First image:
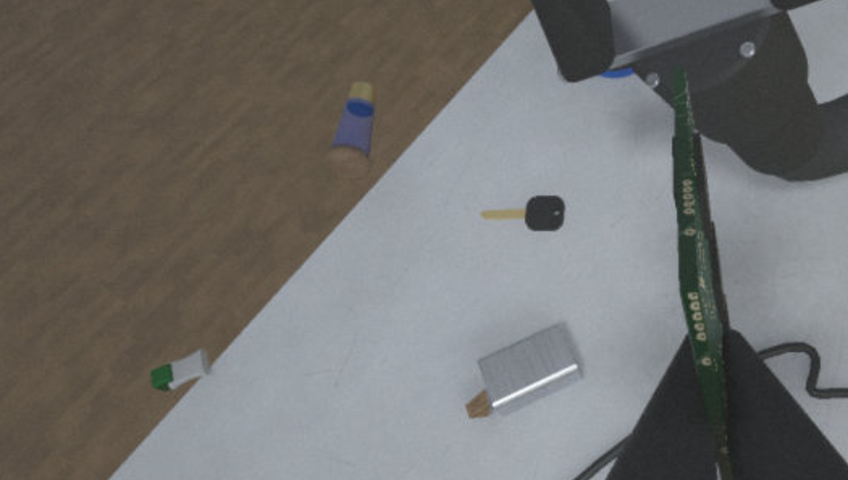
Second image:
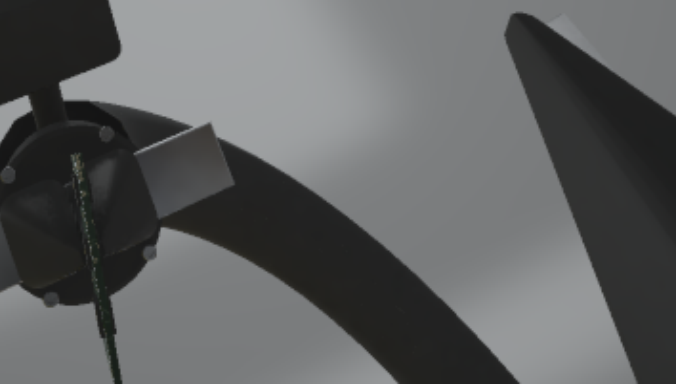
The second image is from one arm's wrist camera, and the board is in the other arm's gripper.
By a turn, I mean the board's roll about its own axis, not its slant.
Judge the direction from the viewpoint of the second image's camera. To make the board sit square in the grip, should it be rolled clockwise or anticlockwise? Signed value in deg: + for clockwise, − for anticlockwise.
-10
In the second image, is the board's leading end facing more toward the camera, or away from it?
toward
